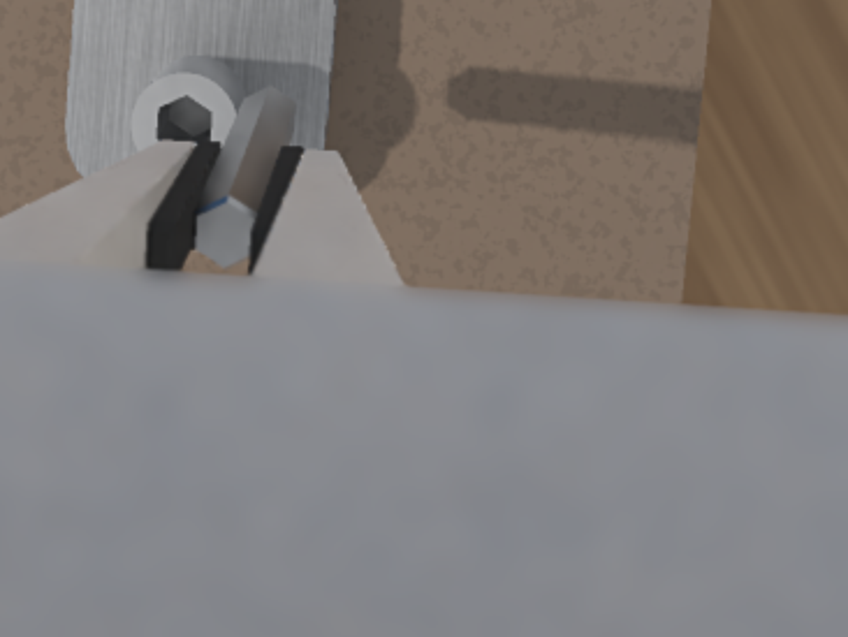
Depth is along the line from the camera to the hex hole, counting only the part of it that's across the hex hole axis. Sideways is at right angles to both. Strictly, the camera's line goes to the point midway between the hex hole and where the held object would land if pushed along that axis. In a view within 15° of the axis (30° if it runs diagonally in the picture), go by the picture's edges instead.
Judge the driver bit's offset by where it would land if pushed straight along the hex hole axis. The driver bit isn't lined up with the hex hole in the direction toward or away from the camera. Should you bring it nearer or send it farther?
Farther
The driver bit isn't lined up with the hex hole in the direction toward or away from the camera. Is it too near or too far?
Too near
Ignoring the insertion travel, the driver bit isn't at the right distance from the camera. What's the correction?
Move it farther from the camera.
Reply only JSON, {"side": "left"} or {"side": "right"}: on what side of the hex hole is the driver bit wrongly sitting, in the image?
{"side": "right"}
